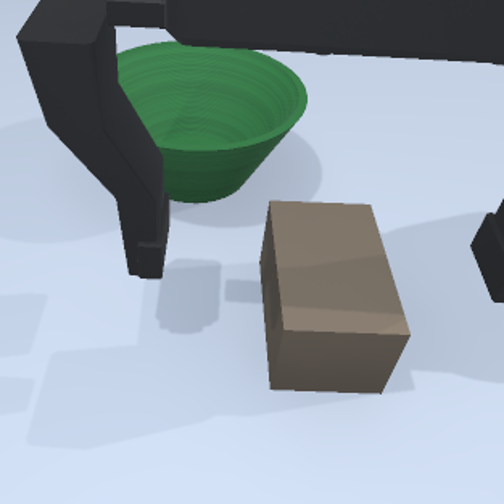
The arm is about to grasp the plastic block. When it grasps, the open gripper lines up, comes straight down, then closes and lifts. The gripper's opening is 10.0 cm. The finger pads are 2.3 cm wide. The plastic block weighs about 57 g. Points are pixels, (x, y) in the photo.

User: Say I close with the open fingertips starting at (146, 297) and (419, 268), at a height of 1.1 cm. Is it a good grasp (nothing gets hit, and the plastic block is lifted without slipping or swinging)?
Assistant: Yes
